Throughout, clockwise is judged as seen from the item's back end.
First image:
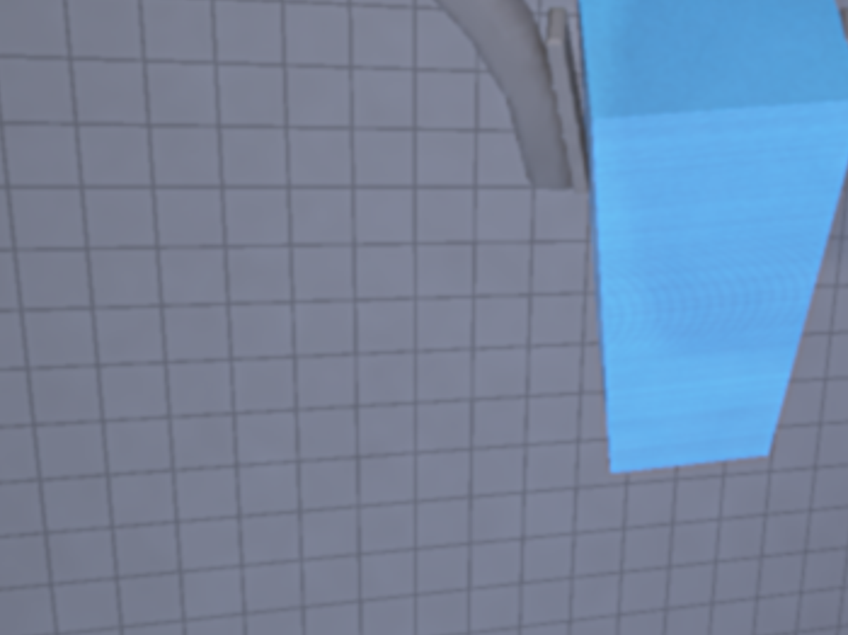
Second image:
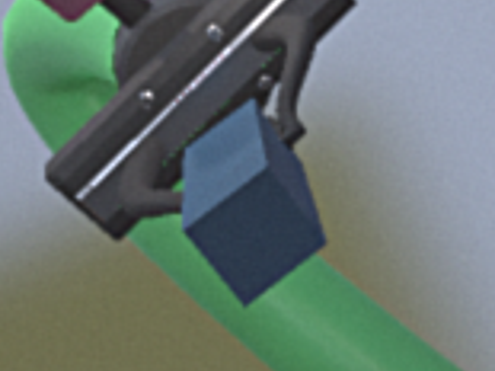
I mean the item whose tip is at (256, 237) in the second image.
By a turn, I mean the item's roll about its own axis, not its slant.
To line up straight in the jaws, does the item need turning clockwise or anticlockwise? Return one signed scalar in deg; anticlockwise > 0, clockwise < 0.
-8
